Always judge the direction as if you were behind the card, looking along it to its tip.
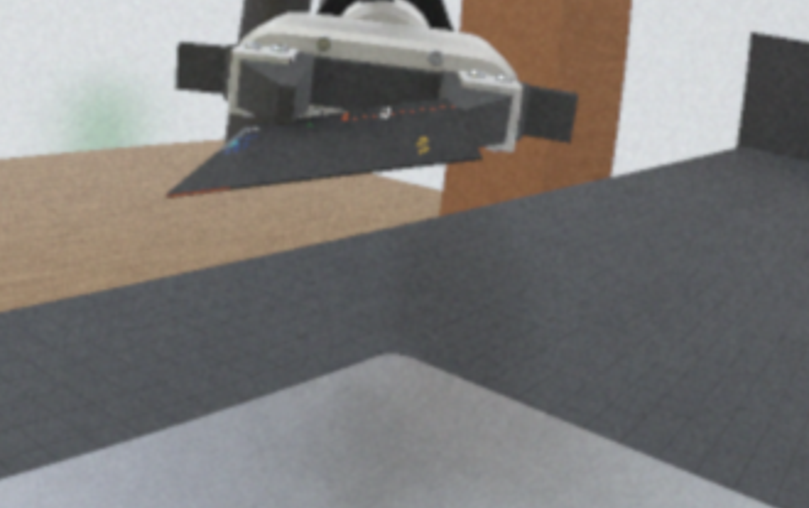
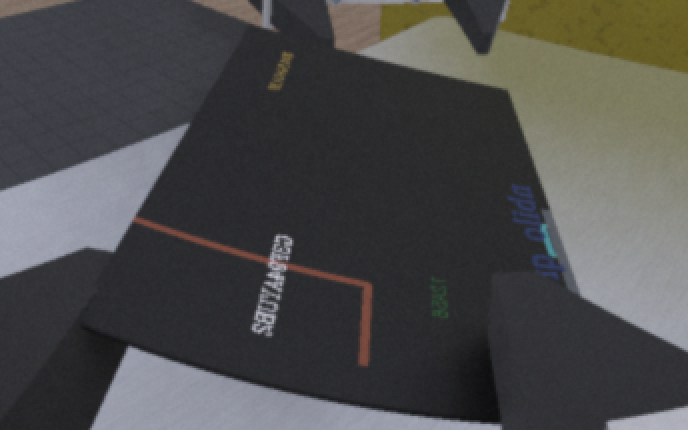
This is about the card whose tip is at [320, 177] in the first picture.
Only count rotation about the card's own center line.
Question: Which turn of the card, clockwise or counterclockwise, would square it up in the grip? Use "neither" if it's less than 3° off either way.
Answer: Counterclockwise
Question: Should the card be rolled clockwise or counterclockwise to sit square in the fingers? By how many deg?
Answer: 15° counterclockwise
